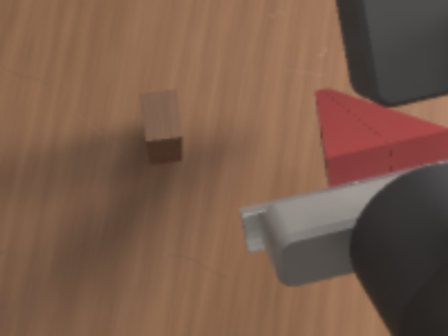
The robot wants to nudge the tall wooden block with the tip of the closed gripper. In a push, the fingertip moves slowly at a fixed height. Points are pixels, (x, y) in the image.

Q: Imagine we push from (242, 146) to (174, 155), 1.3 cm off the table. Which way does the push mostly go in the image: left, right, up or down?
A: left

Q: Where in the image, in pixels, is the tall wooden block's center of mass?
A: (162, 129)

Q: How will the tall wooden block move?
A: It slides, and turns clockwise by about 30° (seen from above).
